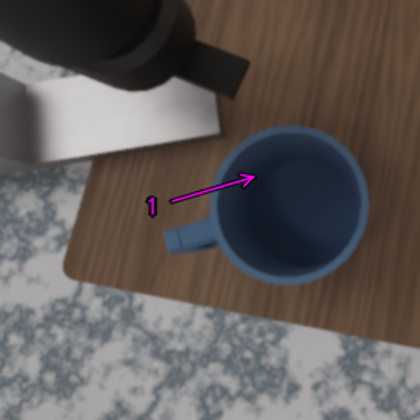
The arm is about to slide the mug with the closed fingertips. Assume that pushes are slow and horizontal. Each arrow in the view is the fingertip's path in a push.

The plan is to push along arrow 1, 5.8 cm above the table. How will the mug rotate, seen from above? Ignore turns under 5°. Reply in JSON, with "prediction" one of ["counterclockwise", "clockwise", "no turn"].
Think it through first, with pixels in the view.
The push goes from [171, 201] to [253, 177].
In the view, it goes mostly right.
The center of mass is at [289, 212]. Projected to the push's height, it's at [284, 210].
The push's line passes above the center of mass.
Pushing right, above the center of mass, turns it clockwise.
Answer: {"prediction": "clockwise"}
